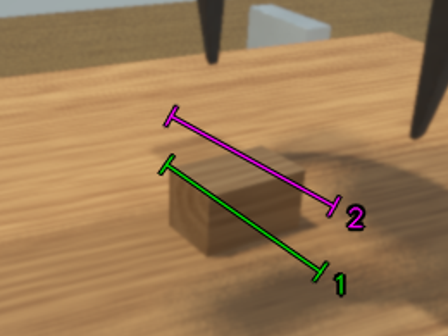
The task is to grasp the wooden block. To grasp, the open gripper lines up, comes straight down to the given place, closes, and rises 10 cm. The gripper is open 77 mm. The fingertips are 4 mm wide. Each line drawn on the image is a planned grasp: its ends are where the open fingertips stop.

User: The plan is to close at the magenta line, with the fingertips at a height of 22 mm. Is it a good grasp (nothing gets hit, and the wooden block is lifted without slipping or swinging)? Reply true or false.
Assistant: false
